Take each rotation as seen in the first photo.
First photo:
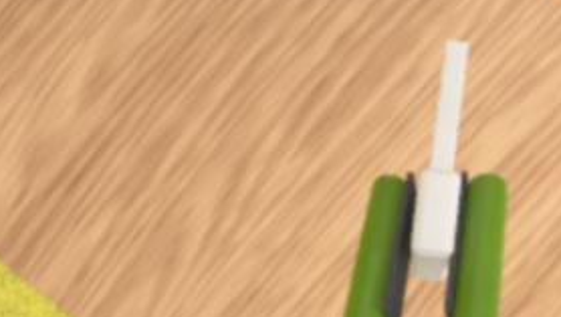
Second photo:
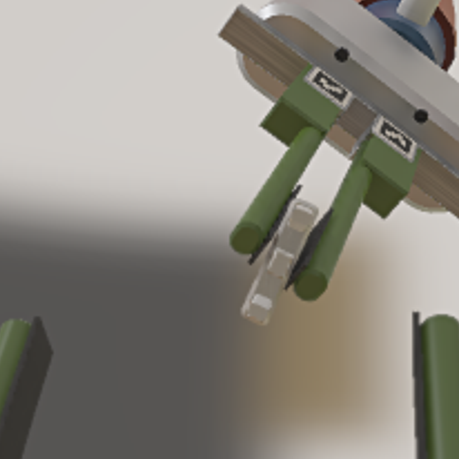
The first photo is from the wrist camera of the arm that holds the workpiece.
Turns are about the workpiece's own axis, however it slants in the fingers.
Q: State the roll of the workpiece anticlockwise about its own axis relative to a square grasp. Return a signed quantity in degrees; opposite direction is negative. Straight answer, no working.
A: -12
